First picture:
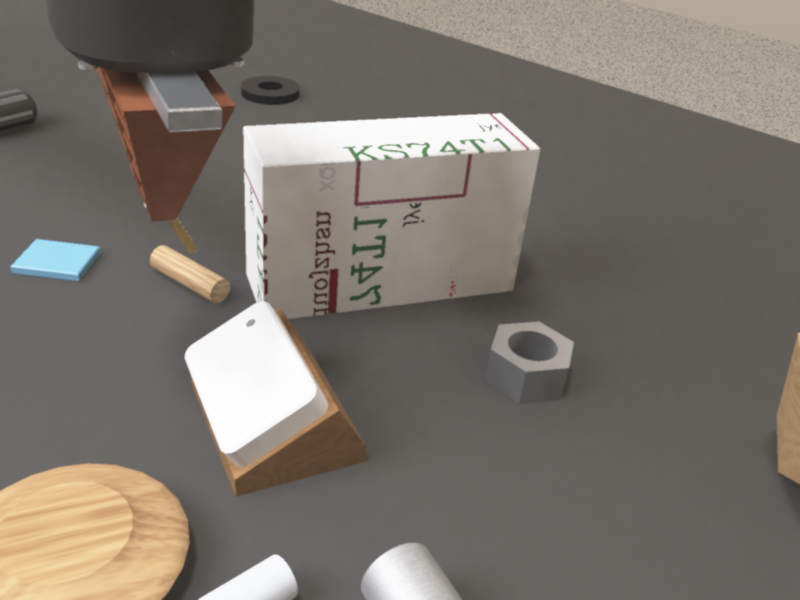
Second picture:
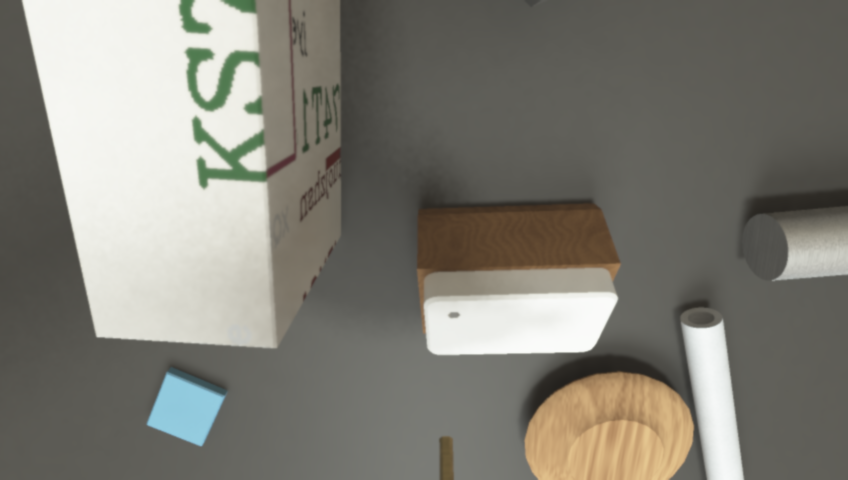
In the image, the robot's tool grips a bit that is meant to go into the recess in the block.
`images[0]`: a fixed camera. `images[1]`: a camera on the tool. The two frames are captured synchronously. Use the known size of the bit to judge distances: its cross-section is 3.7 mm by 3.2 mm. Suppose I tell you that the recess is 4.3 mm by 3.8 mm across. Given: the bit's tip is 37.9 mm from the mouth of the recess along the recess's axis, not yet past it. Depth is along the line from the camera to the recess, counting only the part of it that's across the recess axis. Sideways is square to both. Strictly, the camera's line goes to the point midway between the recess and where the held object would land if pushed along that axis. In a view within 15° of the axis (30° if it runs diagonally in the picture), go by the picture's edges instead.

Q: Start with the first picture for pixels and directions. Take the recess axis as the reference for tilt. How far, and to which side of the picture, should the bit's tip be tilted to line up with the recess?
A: 3.5° to the right
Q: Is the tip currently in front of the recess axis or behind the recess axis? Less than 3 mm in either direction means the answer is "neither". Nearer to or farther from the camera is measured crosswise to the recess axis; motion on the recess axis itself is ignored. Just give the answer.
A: Behind
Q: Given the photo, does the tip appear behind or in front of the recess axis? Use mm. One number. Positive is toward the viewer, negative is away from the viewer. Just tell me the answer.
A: -3.8
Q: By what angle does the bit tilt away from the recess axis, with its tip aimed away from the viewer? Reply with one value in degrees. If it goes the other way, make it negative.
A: -0.6
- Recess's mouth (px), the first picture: (250,322)
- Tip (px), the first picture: (193,250)
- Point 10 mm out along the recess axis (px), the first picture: (237,306)
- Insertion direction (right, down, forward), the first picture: [0.36, 0.64, 0.68]
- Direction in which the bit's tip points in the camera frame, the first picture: [0.32, 0.68, 0.66]
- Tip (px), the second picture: (446,437)
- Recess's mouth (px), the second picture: (454,315)
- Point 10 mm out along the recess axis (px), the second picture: (455,343)
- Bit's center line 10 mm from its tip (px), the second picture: (446,477)
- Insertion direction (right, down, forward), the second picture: [0.00, -0.76, 0.65]
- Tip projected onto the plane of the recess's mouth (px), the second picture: (442,316)
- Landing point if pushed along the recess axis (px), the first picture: (246,318)
